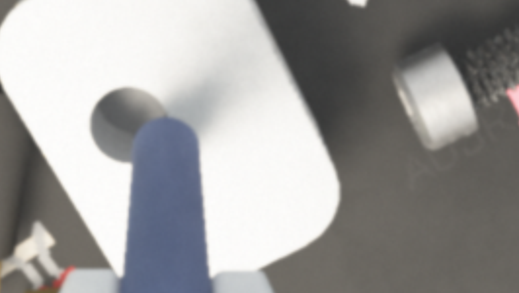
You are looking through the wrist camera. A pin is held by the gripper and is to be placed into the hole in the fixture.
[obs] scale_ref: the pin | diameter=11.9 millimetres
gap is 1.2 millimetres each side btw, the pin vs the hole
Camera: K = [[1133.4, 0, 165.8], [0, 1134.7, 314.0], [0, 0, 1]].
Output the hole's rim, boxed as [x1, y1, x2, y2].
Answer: [88, 86, 168, 164]
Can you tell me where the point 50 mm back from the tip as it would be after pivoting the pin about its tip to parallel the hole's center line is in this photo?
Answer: (161, 255)
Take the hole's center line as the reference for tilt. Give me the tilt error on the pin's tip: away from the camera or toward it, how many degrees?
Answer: Toward the camera, 2°
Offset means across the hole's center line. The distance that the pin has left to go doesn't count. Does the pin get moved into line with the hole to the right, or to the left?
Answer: left
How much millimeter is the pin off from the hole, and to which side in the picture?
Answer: 7.1 mm to the right
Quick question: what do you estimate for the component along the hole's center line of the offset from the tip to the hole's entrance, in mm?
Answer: 6.9 mm
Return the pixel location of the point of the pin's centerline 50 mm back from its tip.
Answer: (166, 268)
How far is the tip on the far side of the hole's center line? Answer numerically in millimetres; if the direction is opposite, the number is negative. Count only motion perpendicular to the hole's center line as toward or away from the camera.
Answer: 1.7
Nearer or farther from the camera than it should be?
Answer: farther
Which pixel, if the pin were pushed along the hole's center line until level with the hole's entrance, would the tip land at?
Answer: (166, 139)
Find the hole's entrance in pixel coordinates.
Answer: (128, 125)
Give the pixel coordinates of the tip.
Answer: (166, 150)
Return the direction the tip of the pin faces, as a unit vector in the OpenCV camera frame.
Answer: [0.00, -0.45, 0.89]
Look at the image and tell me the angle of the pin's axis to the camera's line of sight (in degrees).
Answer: 18°
